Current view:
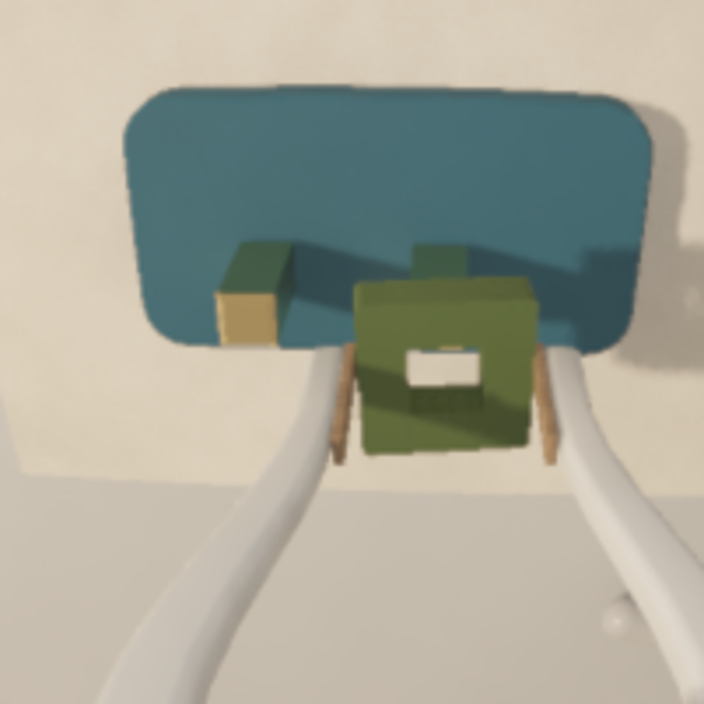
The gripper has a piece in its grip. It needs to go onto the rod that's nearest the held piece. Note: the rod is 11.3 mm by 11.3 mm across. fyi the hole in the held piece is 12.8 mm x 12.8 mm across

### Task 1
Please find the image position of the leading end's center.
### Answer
(442, 354)
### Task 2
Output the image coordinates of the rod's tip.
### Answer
(437, 327)
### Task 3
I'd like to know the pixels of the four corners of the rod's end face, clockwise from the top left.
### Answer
(414, 306), (461, 307), (460, 348), (414, 347)
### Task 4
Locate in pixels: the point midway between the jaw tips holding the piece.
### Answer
(444, 357)
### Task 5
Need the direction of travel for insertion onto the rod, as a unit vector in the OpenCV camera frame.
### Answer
[0.00, -0.51, 0.86]
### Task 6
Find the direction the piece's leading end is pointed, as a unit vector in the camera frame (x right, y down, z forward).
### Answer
[-0.09, -0.52, 0.85]
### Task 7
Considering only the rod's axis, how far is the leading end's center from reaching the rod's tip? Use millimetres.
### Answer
12 mm
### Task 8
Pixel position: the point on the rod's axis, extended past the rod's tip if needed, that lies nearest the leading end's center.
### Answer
(436, 360)
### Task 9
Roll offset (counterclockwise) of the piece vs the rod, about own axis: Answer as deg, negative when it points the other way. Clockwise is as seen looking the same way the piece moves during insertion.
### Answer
2
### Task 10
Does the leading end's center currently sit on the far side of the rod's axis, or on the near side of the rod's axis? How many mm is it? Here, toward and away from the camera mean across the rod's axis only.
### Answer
near side, 1 mm
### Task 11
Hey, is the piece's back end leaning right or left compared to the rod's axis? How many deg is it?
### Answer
right, 5 deg
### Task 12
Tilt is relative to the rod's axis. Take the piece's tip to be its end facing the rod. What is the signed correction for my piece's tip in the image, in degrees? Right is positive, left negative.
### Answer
5°
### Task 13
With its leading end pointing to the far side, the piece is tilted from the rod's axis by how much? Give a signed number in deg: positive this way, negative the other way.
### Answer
0
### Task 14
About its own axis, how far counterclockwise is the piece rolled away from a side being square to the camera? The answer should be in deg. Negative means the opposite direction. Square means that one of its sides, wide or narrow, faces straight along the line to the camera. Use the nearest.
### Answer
-8
